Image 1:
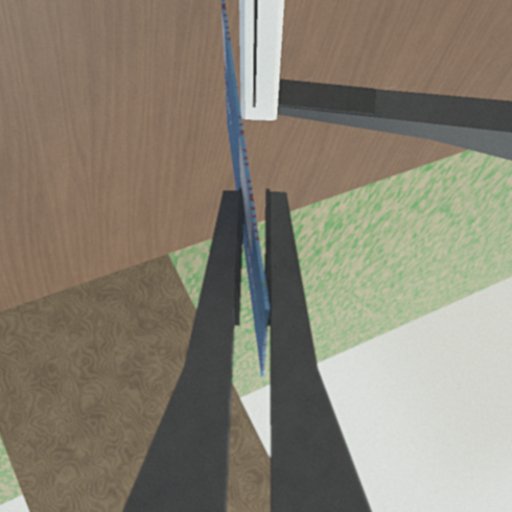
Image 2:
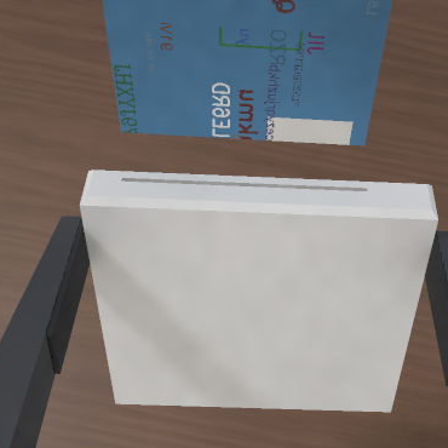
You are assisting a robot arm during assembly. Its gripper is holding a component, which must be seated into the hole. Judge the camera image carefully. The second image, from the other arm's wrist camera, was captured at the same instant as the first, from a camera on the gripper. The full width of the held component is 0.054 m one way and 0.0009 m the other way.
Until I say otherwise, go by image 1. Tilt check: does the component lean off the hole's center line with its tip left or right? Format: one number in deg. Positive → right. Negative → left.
-8
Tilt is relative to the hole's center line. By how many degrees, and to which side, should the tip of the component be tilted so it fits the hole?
8° to the right
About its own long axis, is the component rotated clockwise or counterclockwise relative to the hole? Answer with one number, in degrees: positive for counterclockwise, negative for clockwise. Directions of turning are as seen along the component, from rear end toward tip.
0
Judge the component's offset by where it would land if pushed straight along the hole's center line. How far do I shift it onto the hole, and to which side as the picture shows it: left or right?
8.4 mm to the right
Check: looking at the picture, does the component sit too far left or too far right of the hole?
Too far left
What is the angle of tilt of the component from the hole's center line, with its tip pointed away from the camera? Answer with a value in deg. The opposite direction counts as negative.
+1
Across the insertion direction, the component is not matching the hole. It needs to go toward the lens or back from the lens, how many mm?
Toward the lens, 1.0 mm.
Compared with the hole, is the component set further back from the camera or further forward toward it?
Further back
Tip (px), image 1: (225, 68)
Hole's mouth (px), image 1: (255, 51)
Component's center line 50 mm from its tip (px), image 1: (246, 220)
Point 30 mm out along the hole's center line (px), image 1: (253, 137)
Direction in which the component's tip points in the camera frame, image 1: [-0.15, -0.92, 0.35]
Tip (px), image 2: (243, 138)
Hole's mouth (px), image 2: (245, 184)
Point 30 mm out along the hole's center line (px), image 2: (247, 59)
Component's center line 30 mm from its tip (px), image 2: (246, 19)
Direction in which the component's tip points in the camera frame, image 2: [-0.07, 0.54, 0.84]
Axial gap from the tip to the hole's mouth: 6.2 mm
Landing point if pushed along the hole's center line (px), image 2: (243, 161)
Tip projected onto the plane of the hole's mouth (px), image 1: (226, 51)
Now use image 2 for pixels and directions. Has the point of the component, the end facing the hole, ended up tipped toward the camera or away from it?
Away from it
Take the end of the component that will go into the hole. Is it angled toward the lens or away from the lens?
Away from the lens
